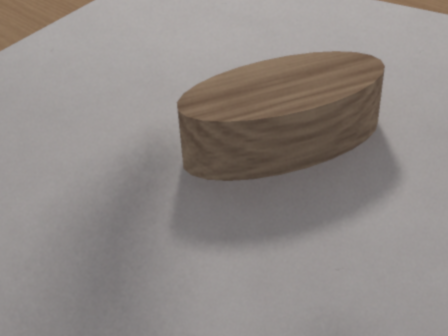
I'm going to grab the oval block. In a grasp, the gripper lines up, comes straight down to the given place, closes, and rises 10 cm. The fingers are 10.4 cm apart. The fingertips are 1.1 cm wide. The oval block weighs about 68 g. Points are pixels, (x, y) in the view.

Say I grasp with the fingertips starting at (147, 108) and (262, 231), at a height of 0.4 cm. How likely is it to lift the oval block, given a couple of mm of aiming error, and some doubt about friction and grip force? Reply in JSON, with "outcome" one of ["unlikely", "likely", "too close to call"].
{"outcome": "too close to call"}
